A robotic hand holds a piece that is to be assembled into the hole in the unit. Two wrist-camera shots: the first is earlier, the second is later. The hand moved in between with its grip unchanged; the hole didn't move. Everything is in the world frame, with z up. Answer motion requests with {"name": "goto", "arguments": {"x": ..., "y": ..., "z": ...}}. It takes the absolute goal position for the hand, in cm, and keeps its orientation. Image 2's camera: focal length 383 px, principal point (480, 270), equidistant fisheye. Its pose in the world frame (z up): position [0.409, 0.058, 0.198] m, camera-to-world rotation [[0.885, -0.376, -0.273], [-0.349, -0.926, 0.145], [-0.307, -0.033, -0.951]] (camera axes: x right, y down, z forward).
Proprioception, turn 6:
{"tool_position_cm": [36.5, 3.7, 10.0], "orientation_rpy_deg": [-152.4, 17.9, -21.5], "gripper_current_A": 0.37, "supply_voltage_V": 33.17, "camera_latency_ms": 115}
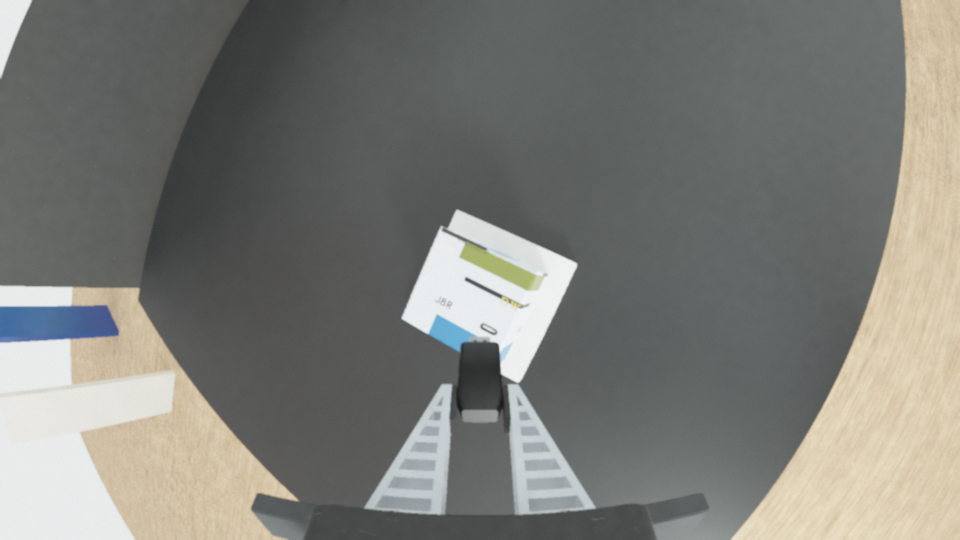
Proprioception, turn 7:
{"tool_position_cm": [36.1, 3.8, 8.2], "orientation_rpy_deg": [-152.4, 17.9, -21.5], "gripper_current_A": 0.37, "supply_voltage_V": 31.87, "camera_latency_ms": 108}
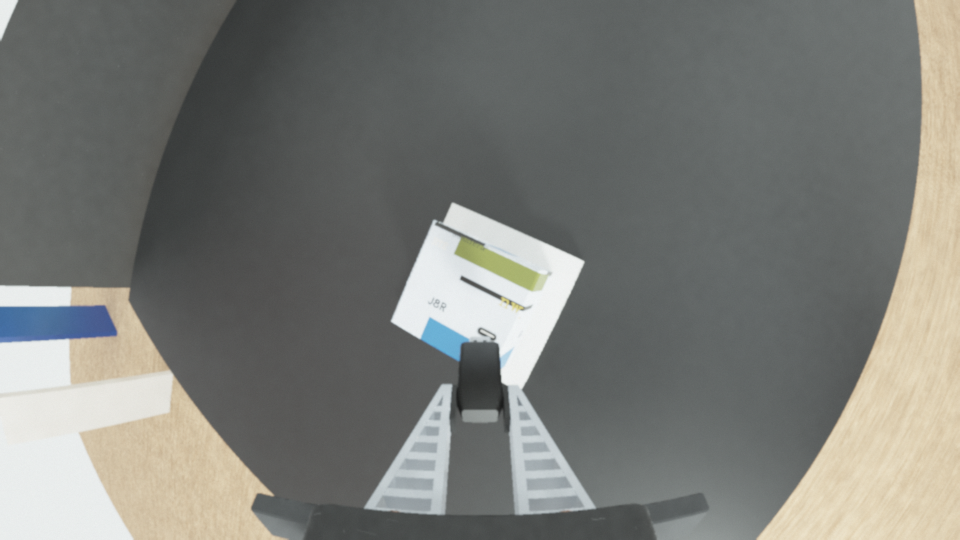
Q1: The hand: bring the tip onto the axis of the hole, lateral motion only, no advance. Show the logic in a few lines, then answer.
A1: Now at [36.1, 3.8, 8.2]
Move by [0.0, 0.1, 0.0]
x: 36.1 + 0.0 = 36.1
y: 3.8 + 0.1 = 3.9
z: 8.2 + 0.0 = 8.2
So: {"name": "goto", "arguments": {"x": 36.1, "y": 3.9, "z": 8.2}}
